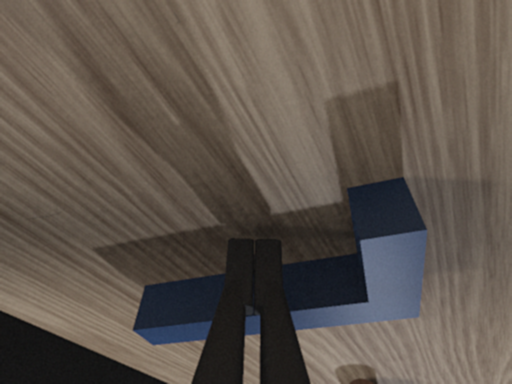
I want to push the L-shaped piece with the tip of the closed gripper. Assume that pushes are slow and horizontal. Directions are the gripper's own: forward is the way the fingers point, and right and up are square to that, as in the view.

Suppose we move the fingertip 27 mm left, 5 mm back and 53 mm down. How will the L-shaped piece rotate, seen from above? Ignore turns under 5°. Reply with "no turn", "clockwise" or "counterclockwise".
counterclockwise

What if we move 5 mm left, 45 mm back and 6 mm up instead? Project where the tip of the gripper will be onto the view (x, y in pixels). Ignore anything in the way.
(234, 372)

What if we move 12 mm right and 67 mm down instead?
(274, 309)
